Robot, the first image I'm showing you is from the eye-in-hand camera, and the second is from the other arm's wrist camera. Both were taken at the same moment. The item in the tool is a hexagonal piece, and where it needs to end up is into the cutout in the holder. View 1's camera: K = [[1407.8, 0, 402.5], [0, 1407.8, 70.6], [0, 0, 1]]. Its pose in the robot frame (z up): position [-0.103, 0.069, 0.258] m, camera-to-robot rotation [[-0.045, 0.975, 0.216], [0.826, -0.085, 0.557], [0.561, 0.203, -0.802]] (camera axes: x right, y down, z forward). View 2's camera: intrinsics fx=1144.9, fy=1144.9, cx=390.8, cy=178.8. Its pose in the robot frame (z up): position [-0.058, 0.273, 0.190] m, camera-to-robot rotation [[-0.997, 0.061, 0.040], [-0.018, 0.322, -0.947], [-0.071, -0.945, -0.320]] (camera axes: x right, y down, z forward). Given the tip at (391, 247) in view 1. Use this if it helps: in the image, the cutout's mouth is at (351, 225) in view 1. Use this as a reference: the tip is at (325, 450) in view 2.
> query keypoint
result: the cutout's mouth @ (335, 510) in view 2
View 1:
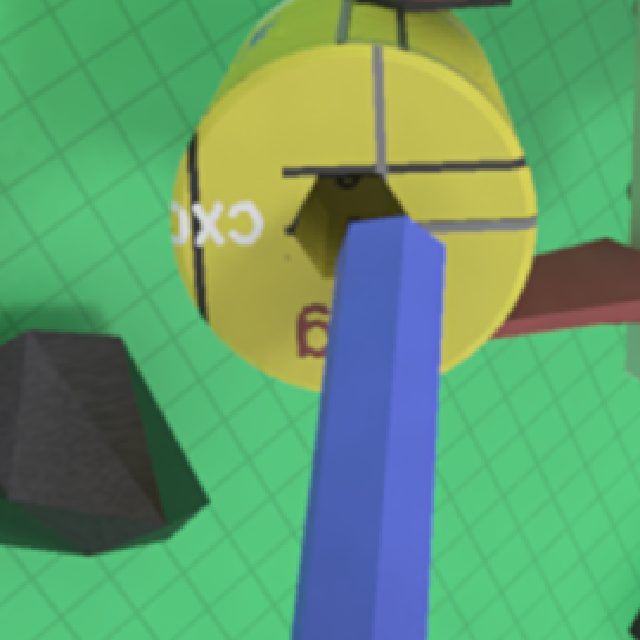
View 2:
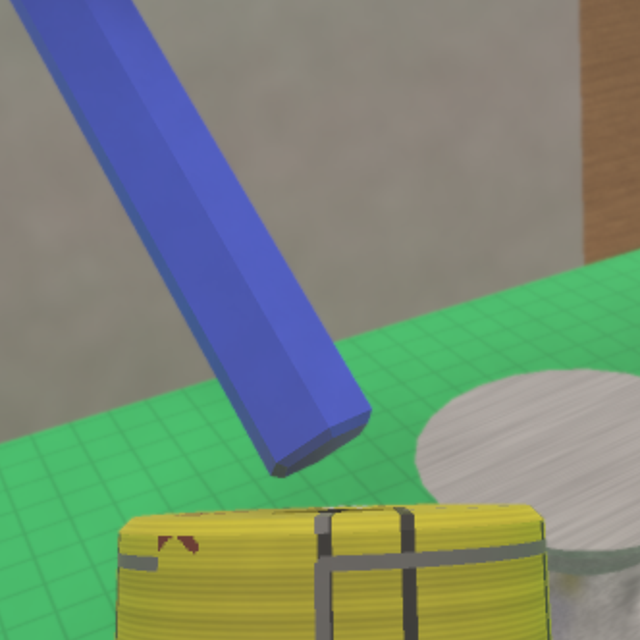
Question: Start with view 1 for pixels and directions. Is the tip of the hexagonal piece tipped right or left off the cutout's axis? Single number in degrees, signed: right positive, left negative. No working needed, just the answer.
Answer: 3
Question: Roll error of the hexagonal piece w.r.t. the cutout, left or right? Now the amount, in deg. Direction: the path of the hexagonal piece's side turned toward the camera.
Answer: Left, 13°
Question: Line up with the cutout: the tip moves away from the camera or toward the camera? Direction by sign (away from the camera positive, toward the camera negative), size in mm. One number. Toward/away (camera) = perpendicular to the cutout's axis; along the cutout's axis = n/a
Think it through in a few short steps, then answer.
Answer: View 1: tip at (391, 247), cutout at (351, 225)
View 2: tip at (325, 450), cutout at (335, 510)
Let g be the gap along the axis, d the offset away from view 1's camera, and s the offset to the right in view 1
s ≈ 5.1 mm
In view 1 it looks 2.3 mm out along the axis: 0.3 g + 0.95 d - 0.04 s = 2.3
In view 2 it looks 6.4 mm out along the axis: 1.0 g - 0.02 s = 6.4
Solving: g = 6.5 mm, d = 0.6 mm
Final answer: -0.6
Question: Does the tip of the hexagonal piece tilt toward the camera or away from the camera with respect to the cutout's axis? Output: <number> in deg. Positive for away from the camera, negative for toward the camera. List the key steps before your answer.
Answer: Tip at (391, 247)
30 mm back along its center line: (373, 454)
If it were straight, that would be at (393, 340)
The difference has a component of 130.9 px away from the camera
At about 8.87 px/mm, that's 130.9 / 8.87 = 14.8 mm
Its tail end leans asin(14.8 / 30) = 30° that way, so its tip points toward the camera
Final answer: -30
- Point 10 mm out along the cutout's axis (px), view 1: (349, 251)
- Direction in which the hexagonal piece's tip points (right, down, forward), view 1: [0.06, -0.65, 0.76]
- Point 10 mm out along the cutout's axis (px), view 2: (333, 420)
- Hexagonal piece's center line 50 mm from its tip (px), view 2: (123, 94)
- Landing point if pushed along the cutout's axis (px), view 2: (326, 512)
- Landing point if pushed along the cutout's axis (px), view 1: (391, 230)
